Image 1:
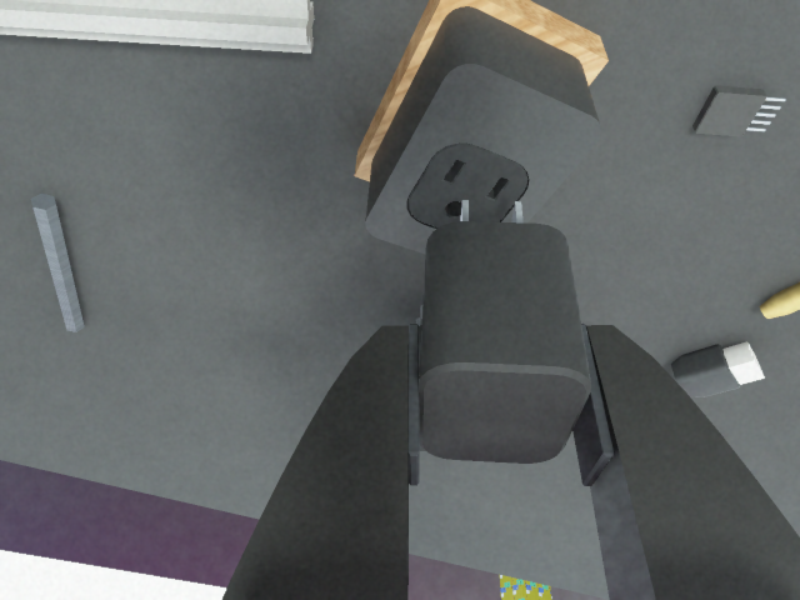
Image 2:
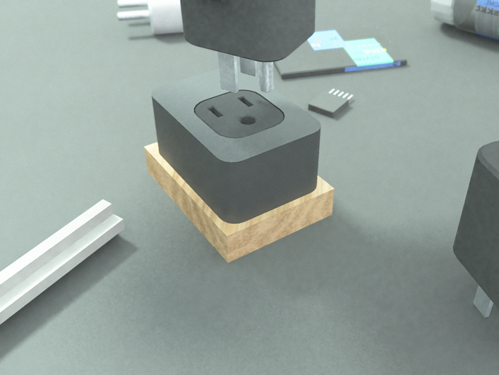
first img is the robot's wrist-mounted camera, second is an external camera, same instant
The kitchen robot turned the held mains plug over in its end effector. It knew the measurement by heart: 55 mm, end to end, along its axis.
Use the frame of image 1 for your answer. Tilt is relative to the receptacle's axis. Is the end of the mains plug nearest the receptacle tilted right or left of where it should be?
right
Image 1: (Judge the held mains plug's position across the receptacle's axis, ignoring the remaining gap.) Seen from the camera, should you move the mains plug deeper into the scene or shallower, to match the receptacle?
Shallower
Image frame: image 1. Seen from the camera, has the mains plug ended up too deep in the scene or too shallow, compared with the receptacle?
Too deep
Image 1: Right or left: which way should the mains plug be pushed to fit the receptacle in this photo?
It should be pushed to the left.
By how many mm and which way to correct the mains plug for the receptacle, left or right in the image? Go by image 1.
5.0 mm left
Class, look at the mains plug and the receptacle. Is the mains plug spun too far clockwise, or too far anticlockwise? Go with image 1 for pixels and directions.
anticlockwise
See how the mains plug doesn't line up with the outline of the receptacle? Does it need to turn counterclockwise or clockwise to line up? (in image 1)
clockwise
